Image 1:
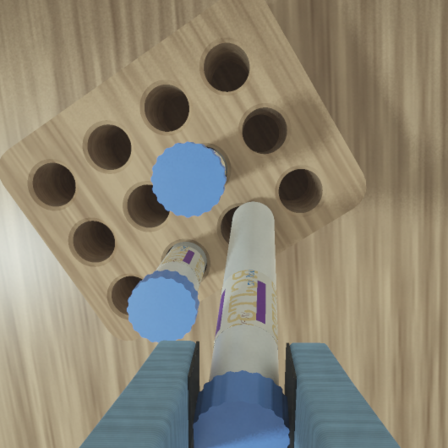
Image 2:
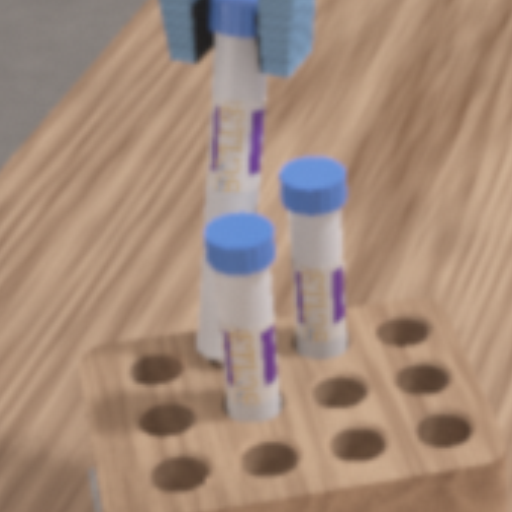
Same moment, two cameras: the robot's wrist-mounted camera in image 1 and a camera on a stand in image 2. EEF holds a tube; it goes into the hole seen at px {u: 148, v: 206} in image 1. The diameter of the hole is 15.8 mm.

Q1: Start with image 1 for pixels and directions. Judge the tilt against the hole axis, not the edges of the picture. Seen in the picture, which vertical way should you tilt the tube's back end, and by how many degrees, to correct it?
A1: Up, 15°
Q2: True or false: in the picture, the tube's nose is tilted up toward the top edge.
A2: True
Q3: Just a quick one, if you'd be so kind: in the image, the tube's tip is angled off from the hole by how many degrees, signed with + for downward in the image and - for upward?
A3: -15°
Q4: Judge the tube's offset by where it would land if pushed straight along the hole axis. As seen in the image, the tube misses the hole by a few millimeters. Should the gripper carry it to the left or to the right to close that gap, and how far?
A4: To the left, 38.0 mm
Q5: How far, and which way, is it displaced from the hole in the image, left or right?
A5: 38.0 mm right
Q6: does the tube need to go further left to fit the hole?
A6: yes
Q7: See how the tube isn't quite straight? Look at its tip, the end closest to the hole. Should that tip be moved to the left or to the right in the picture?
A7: Left
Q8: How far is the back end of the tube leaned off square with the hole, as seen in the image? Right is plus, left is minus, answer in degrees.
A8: -2°
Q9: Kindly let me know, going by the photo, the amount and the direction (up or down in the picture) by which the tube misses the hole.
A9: Down, 4.4 mm
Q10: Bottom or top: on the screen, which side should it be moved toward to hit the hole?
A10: top
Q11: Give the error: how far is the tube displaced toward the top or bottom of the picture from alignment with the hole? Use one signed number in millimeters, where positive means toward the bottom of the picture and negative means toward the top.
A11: +4.4 mm
